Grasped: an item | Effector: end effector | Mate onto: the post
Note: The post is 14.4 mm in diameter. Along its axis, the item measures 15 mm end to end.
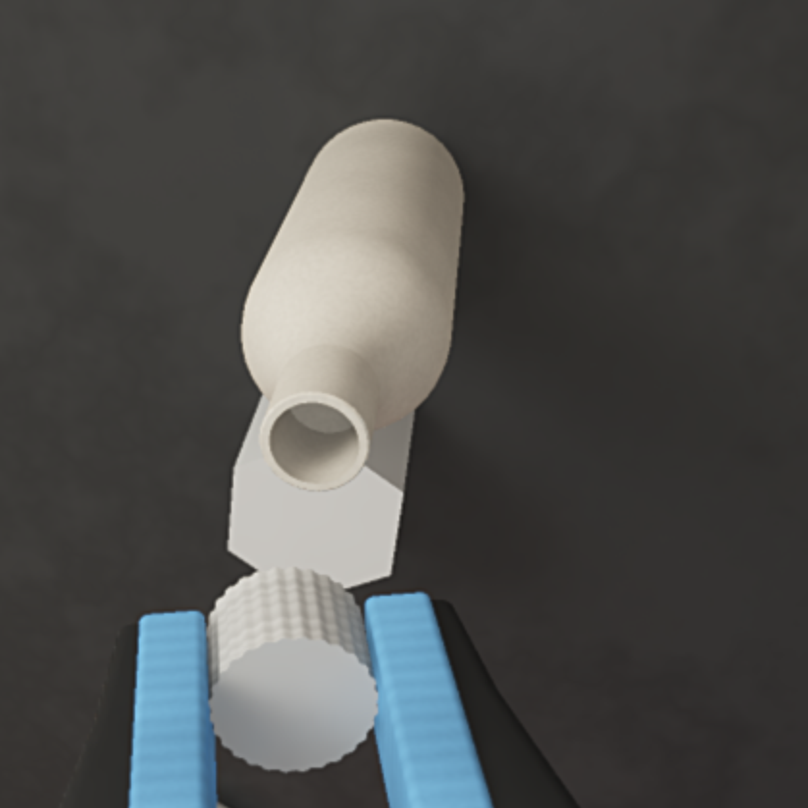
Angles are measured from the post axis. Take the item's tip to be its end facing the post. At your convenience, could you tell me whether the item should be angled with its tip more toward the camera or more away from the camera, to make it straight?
Toward
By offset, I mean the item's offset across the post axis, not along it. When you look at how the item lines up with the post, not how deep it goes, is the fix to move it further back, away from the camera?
No
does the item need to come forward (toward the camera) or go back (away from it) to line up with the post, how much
forward, 20.6 mm
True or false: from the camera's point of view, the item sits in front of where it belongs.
False
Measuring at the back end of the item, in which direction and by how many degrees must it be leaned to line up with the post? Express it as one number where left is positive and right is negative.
+12°
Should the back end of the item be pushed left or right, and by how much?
Left, 12°
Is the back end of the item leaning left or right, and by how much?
Right, 12°
